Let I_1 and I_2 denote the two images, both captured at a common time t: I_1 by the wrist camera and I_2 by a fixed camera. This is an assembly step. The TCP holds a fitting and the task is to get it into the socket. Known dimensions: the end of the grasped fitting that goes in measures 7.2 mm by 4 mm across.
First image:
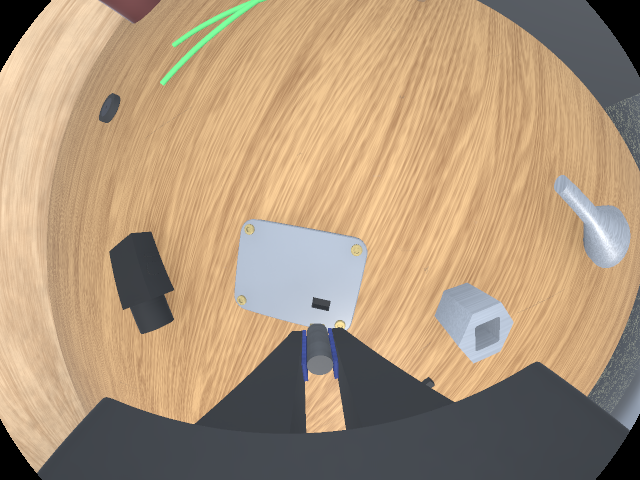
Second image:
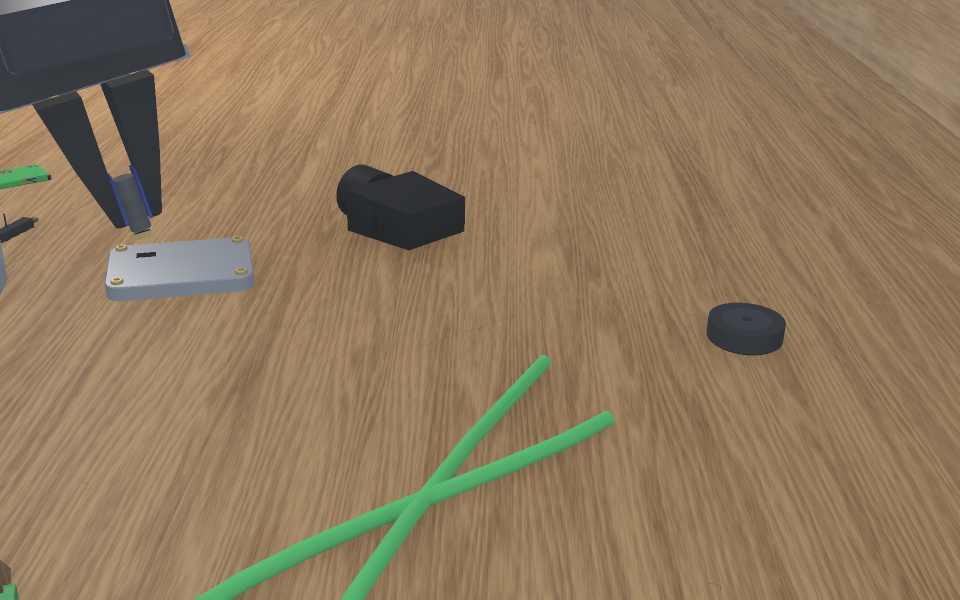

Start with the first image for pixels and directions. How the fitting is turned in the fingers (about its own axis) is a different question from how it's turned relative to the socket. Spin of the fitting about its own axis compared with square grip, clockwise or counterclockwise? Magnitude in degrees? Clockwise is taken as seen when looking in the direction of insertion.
9° clockwise
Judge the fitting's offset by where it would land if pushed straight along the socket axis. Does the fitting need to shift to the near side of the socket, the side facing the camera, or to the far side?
near
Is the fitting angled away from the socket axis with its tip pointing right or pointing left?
Left
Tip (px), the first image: (316, 327)
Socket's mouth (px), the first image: (320, 304)
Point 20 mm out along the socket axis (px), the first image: (313, 320)
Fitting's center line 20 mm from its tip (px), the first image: (318, 349)
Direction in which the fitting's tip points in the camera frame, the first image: [-0.05, -0.14, 0.99]
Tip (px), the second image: (144, 237)
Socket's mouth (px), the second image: (146, 254)
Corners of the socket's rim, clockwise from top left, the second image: (137, 253), (155, 252), (155, 256), (136, 257)
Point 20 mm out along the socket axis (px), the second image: (141, 215)
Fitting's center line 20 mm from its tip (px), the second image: (130, 199)
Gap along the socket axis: 4.7 mm
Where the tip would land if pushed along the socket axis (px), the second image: (145, 246)
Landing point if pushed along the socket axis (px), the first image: (318, 323)
